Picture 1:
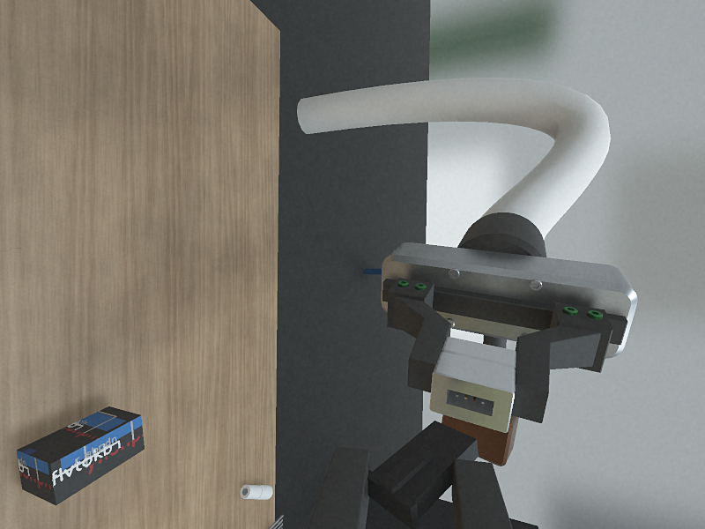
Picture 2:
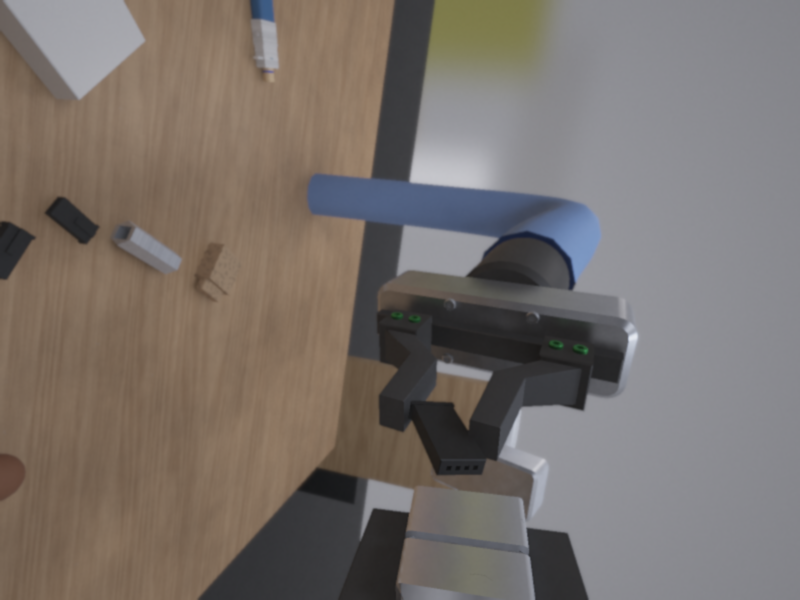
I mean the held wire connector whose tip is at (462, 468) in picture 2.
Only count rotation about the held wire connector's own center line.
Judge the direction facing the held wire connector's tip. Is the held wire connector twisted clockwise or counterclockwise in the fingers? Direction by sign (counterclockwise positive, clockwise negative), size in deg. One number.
-10
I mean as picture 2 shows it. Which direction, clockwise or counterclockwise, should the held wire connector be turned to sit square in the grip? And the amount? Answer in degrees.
counterclockwise, 10°
